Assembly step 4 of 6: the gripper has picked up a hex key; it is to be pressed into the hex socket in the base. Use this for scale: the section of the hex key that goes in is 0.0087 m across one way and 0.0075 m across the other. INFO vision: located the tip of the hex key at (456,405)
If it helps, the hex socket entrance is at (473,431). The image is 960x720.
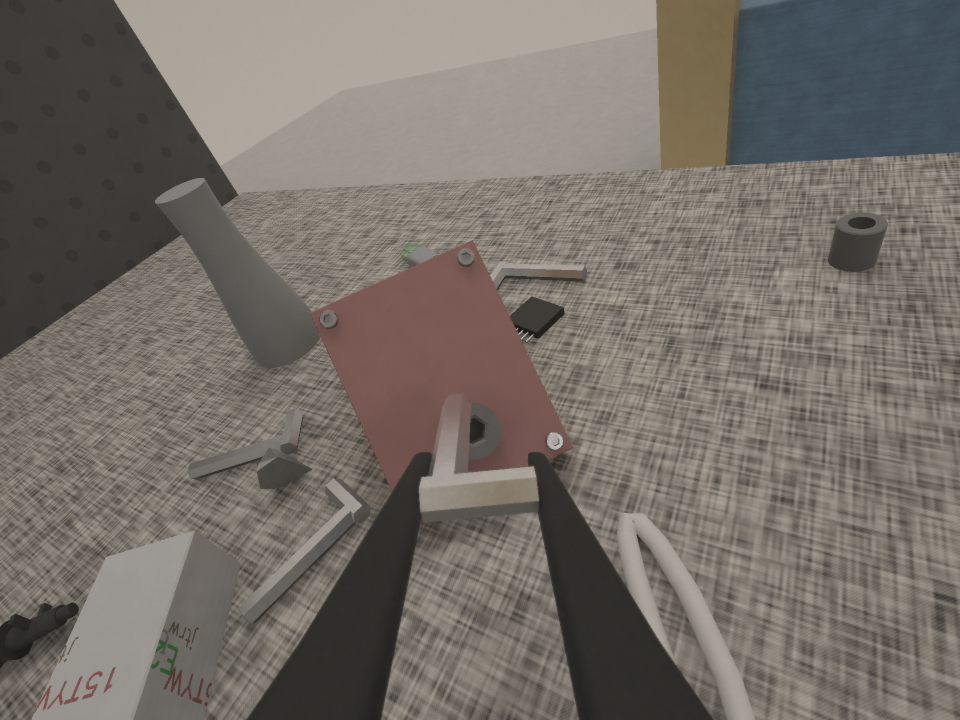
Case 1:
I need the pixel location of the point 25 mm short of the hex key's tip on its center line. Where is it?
(452,440)

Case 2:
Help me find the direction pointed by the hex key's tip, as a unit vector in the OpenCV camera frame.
[0.00, -0.26, 0.97]

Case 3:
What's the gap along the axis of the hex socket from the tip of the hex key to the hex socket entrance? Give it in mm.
Hard to tell from nearly end-on: about 9 to 27 mm. A side view would help.

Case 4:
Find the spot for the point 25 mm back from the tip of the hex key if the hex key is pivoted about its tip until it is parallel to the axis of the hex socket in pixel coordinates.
(457,406)

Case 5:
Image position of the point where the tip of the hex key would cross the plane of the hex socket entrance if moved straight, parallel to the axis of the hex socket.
(456,405)

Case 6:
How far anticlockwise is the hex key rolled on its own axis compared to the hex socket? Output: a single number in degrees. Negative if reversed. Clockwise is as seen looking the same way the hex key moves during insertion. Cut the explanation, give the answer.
-19

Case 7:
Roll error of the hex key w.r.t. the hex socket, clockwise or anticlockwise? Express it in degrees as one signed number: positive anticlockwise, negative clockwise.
-19

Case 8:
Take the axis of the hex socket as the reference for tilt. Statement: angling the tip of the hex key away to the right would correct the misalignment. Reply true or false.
false

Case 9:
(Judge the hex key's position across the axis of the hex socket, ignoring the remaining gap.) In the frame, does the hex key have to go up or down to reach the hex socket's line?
It has to go down in the frame.

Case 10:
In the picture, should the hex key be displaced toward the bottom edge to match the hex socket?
Yes

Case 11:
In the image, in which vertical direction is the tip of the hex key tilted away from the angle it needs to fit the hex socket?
Up

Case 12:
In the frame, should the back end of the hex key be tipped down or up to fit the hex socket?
up
